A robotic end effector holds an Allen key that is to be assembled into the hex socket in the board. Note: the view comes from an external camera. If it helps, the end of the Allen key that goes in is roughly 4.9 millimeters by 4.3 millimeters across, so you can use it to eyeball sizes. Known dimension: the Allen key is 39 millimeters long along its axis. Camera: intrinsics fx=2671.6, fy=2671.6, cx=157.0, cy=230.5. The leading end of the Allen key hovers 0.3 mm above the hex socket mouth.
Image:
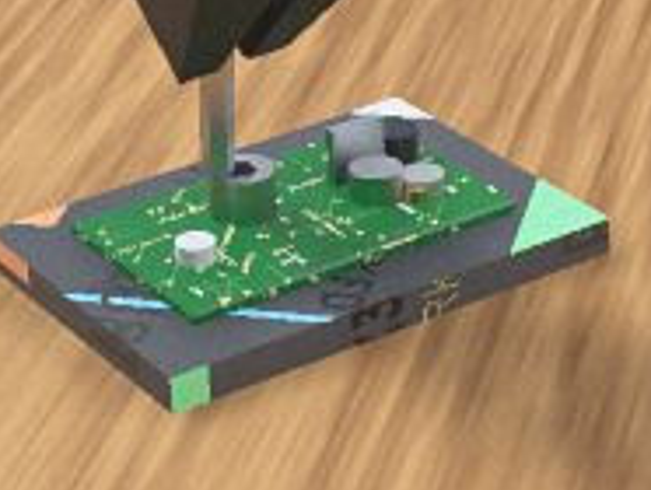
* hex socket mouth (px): (241, 168)
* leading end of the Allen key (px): (217, 170)
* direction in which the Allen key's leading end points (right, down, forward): [0.02, 0.86, 0.51]
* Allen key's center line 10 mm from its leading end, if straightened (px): (214, 107)
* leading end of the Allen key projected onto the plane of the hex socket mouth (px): (218, 172)
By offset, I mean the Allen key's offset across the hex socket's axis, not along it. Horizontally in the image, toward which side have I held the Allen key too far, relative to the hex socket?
The left.
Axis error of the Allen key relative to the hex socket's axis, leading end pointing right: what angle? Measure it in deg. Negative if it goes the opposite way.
-2
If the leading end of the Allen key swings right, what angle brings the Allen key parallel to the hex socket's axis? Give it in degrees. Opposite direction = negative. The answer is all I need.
+2
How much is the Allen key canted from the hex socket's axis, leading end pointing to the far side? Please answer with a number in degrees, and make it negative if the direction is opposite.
+3
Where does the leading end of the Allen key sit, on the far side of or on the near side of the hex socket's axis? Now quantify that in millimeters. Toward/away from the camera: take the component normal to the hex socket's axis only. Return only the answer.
0.6 mm to the near side
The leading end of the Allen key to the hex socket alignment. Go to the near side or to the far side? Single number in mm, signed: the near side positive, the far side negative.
-0.6
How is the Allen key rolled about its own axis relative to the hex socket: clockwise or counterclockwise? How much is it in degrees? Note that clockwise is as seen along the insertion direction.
Unclear from this view: somewhere between 12 degrees clockwise and 36 degrees counterclockwise. A closer look or another angle would help.
